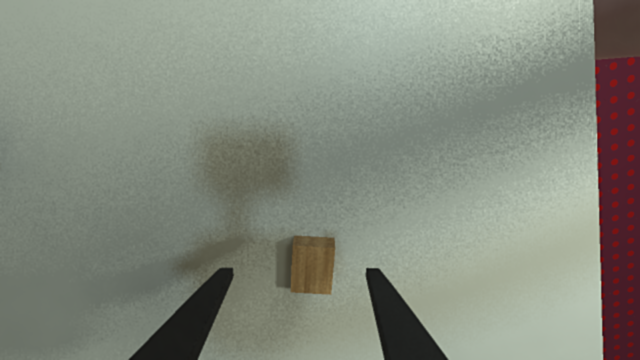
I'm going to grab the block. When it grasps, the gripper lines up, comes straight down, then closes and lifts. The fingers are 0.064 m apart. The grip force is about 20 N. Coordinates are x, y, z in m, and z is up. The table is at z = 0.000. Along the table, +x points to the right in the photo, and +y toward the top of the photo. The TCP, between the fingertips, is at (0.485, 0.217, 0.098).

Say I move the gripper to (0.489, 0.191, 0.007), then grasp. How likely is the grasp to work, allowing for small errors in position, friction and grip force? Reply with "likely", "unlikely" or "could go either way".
could go either way

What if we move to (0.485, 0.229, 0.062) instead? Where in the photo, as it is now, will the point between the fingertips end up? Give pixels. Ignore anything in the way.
(303, 218)

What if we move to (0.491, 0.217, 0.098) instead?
(312, 272)

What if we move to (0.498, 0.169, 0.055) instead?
(324, 301)
